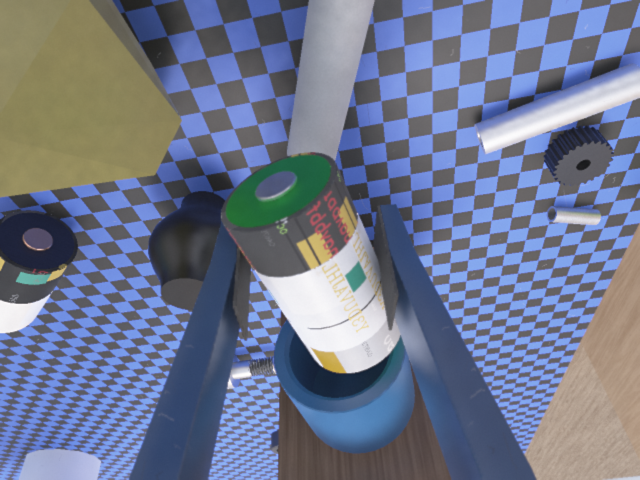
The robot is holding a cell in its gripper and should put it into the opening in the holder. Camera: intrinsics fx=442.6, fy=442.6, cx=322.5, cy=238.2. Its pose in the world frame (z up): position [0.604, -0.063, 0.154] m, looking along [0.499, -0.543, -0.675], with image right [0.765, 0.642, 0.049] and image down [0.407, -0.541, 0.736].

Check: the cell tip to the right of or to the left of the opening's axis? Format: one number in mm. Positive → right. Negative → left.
7.2

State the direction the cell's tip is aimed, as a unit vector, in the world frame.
[0.87, -0.47, 0.16]

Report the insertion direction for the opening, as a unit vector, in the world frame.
[0.80, -0.60, 0.00]

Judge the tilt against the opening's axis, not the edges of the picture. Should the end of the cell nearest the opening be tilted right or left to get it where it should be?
left

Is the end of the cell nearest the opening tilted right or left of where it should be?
right

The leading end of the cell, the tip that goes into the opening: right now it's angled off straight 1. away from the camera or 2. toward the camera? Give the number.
2

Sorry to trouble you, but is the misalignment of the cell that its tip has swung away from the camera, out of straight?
No

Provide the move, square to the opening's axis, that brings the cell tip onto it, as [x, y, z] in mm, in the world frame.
[-4.2, -5.6, 1.9]
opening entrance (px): x=337, y=345
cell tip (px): x=354, y=330
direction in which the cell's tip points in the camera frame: [0.37, 0.72, 0.58]
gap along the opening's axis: 4.8 mm
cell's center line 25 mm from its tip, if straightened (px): x=340, y=288
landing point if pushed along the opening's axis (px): x=357, y=337
